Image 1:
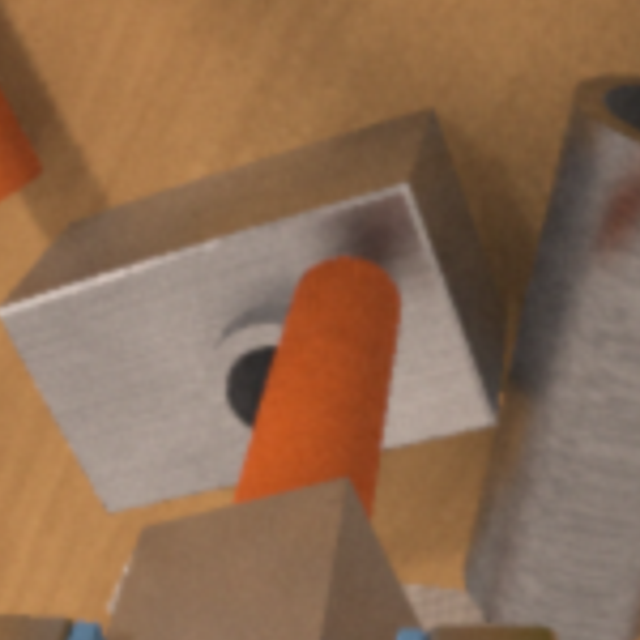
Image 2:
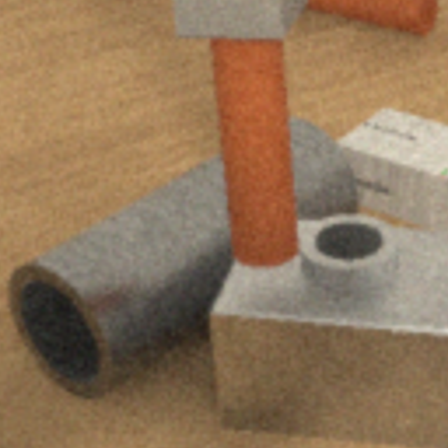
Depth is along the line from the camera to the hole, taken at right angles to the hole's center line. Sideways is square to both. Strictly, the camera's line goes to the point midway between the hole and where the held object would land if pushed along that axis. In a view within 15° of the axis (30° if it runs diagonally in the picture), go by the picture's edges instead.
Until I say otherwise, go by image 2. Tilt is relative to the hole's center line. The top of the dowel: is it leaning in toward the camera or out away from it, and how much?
Out away from the camera, 3 degrees
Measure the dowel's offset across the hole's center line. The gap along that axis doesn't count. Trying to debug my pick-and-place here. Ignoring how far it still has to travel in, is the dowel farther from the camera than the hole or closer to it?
Closer
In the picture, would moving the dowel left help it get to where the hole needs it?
No
